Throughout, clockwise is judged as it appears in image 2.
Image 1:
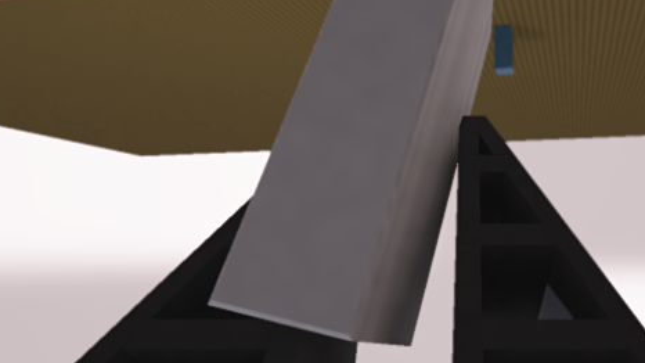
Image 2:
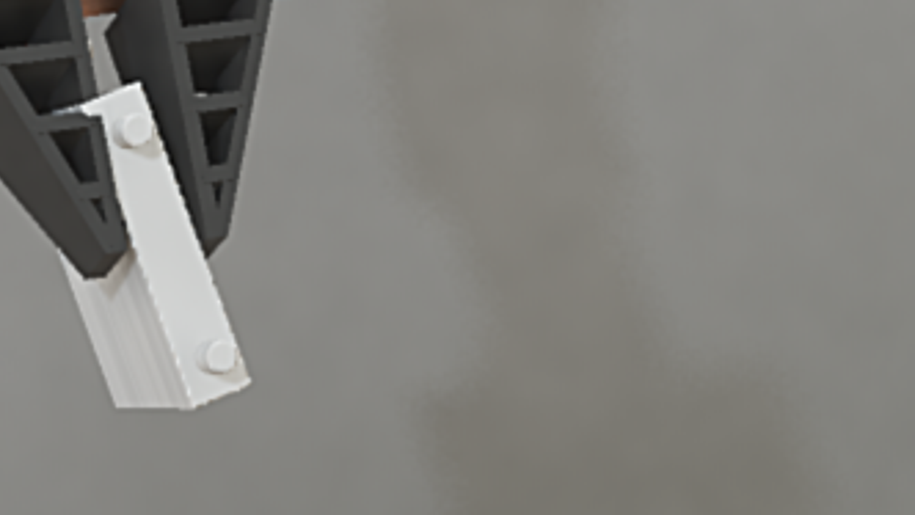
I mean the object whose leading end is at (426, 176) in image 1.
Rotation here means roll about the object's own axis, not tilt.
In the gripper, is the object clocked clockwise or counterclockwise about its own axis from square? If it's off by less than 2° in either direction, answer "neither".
counterclockwise

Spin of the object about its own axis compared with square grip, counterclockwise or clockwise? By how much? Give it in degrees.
counterclockwise, 13°

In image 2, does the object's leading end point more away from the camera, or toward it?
toward

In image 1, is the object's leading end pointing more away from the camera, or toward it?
away
